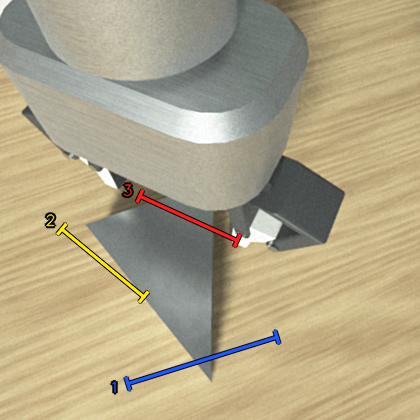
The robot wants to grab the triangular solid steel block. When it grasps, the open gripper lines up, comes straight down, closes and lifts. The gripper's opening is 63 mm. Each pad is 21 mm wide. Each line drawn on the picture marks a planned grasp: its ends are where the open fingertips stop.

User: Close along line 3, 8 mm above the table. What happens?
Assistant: It slips out of the fingers as they lift.
